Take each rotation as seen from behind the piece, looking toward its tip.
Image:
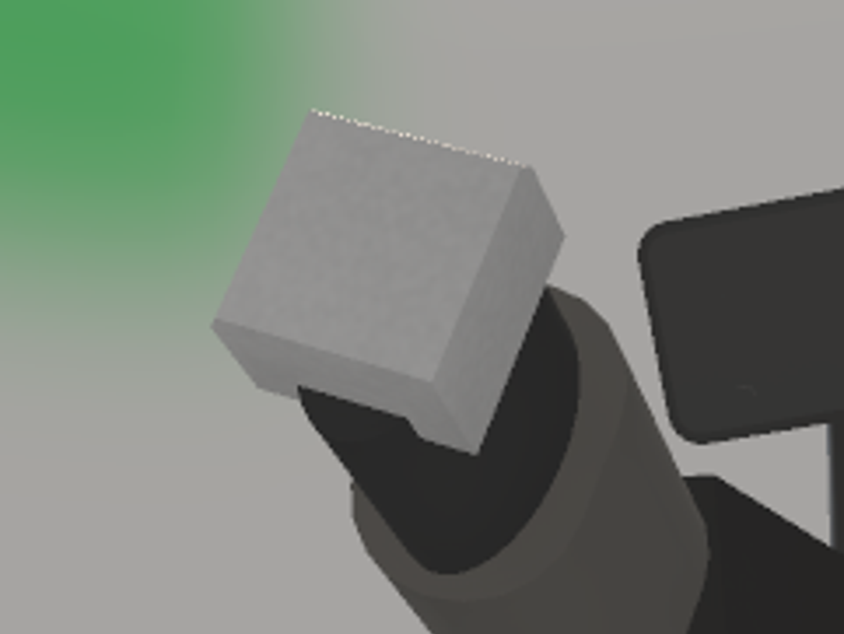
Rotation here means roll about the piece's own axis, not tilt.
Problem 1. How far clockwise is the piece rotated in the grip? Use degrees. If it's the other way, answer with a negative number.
-24
